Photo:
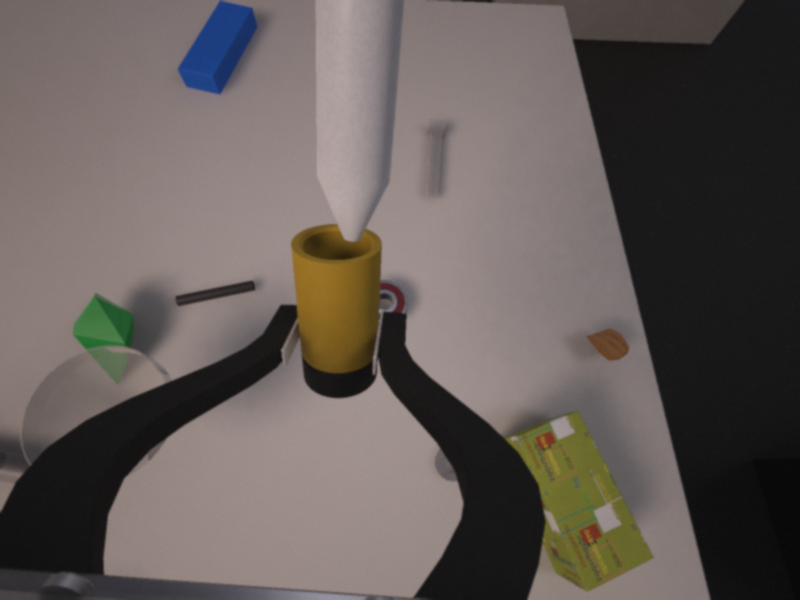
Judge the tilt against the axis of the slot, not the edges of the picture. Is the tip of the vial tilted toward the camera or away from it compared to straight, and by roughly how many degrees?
Toward the camera, 3°
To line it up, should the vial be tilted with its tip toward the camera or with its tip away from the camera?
Tilt it 3° with its tip away from the camera.
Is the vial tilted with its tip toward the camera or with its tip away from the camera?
It's tilted 3° with its tip toward the camera.
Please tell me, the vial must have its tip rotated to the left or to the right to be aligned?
To the right.
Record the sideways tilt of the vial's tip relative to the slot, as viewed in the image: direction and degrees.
Left, 2°
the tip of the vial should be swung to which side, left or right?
right
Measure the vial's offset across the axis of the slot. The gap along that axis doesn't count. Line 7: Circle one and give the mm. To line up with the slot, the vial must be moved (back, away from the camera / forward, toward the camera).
Back, away from the camera, 2.9 mm
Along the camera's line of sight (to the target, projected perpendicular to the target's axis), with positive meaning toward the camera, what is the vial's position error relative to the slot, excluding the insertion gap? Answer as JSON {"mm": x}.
{"mm": 2.9}
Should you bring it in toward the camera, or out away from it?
Out away from it
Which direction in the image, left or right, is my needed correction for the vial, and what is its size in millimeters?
Left, 3.6 mm
